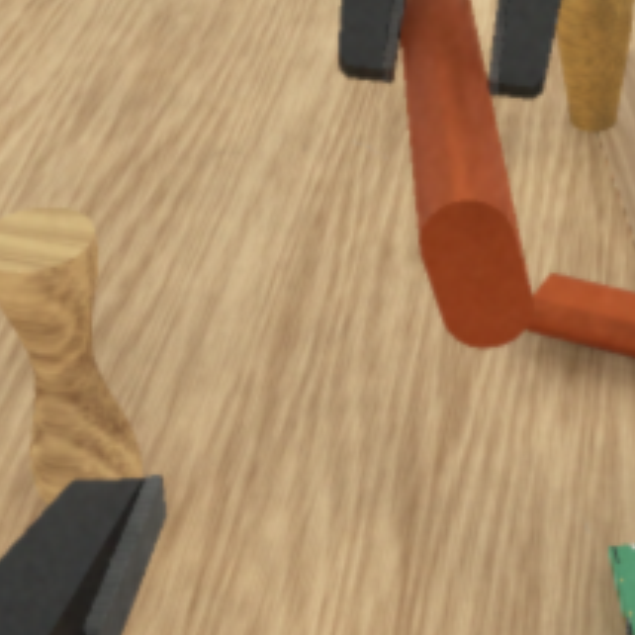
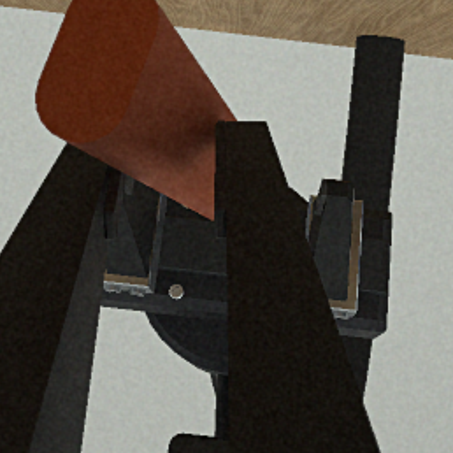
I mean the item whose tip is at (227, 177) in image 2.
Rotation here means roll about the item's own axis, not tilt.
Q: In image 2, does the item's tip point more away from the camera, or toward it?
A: Away
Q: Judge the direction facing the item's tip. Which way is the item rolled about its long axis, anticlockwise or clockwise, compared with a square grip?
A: Anticlockwise
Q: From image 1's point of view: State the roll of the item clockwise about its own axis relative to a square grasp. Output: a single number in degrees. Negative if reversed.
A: -20.9
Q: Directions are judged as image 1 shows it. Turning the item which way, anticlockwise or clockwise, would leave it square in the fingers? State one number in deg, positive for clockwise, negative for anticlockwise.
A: 20.9
